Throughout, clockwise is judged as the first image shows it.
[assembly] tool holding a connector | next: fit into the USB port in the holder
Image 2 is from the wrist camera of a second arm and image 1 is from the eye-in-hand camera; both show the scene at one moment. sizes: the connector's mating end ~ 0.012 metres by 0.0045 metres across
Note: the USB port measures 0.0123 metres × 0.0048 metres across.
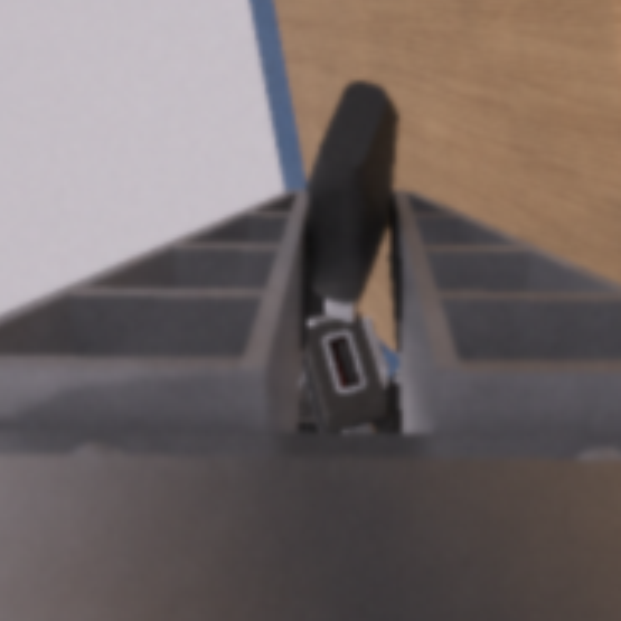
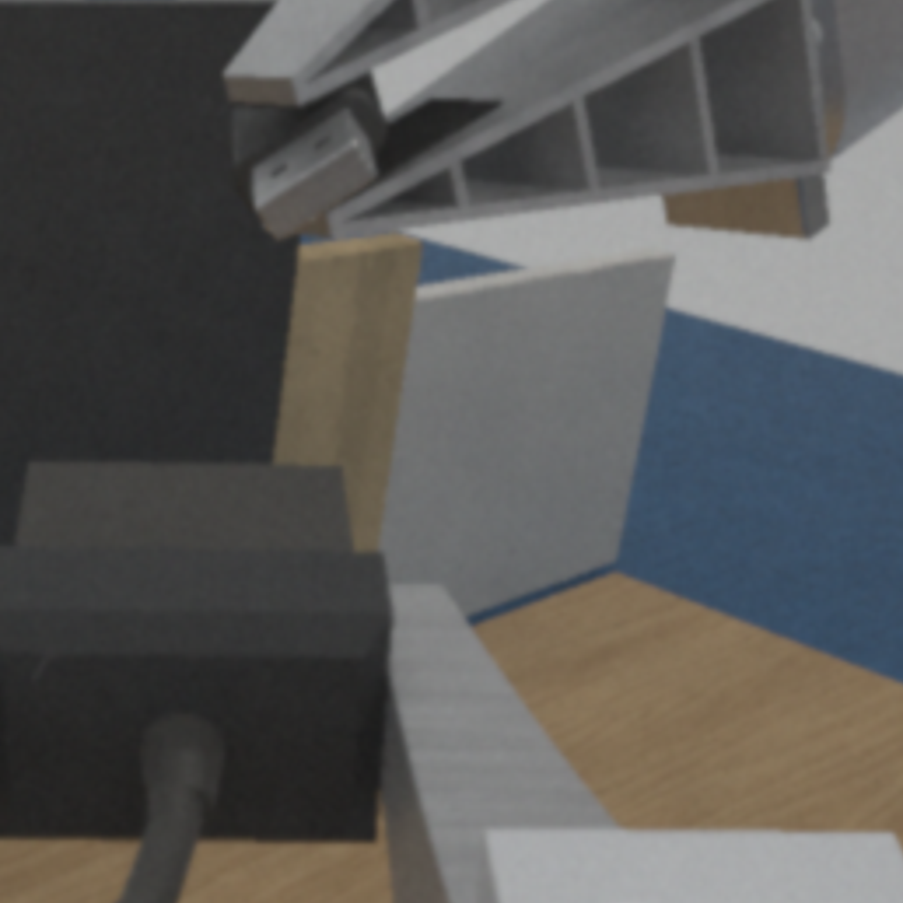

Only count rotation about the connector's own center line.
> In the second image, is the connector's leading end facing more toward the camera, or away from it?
Toward
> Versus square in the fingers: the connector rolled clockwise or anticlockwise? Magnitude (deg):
19 degrees clockwise
